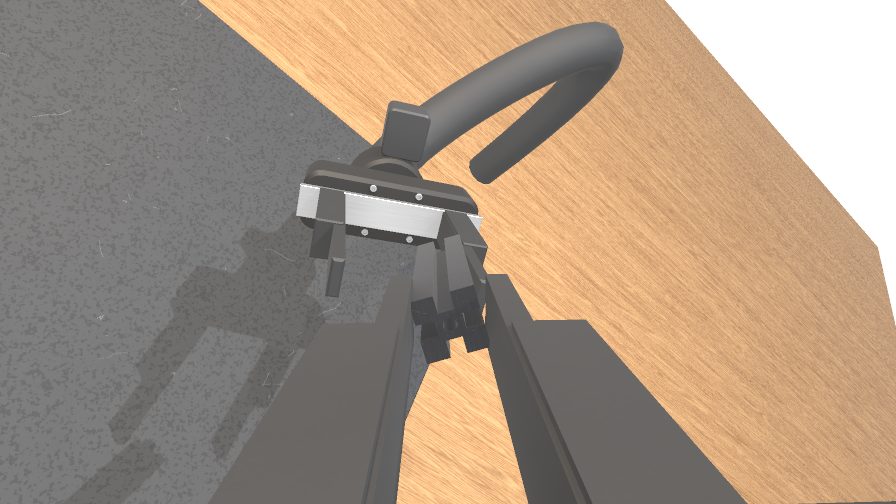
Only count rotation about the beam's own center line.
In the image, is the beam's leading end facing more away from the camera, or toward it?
Away

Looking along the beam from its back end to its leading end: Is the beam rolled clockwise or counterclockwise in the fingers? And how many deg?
Counterclockwise, 15.3 degrees
